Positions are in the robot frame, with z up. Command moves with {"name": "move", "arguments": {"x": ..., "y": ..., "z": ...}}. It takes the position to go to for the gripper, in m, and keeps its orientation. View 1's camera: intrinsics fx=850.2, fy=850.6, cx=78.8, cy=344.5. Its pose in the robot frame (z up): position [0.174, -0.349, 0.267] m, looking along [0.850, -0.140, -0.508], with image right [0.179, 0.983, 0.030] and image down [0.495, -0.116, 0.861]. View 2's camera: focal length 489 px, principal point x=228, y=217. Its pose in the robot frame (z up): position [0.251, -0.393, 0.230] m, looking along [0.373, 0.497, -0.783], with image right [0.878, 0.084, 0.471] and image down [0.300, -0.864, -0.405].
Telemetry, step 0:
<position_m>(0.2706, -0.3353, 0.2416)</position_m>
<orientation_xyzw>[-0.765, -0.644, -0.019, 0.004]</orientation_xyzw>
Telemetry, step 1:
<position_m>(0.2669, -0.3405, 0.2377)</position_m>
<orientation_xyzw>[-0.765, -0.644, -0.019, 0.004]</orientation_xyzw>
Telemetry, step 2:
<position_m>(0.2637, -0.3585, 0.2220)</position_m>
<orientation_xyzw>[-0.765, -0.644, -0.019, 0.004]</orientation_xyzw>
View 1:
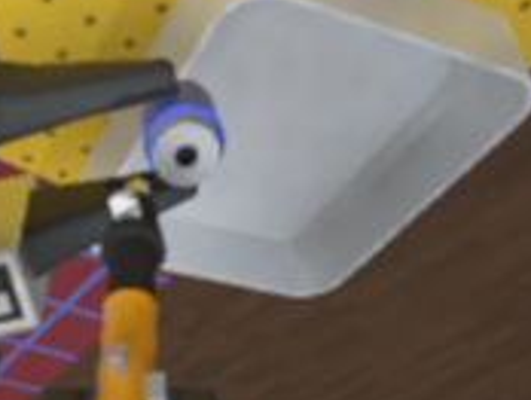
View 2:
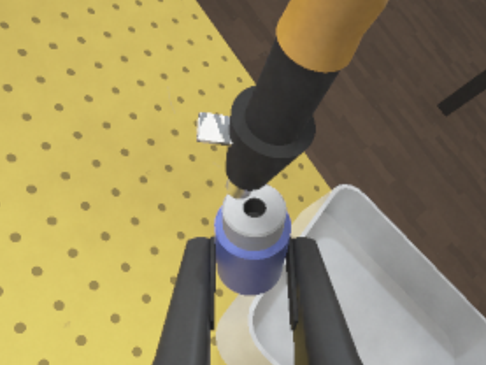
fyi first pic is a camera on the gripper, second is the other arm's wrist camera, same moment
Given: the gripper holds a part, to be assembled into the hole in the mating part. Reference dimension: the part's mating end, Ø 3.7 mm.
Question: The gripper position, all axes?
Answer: (0.2637, -0.3585, 0.2220)
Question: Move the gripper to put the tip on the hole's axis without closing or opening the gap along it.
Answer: {"name": "move", "arguments": {"x": 0.2660, "y": -0.3499, "z": 0.2231}}
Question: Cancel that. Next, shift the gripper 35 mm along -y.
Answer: {"name": "move", "arguments": {"x": 0.2637, "y": -0.3935, "z": 0.2220}}
